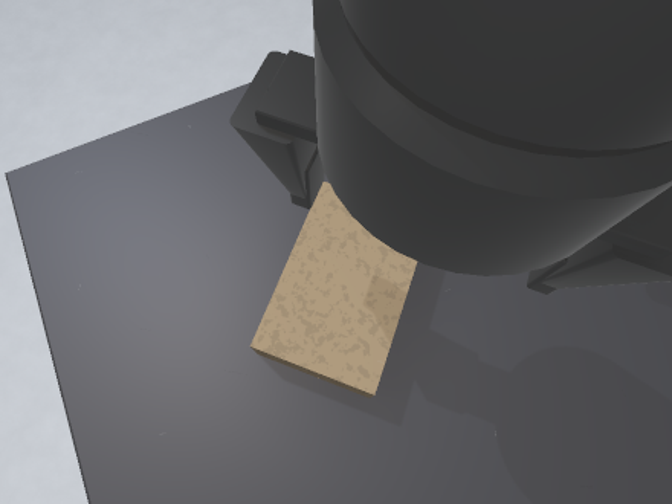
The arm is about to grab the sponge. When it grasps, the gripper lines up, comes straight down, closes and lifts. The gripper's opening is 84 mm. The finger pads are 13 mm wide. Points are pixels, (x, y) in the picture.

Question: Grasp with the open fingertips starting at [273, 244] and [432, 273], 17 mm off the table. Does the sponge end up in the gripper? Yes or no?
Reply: Yes
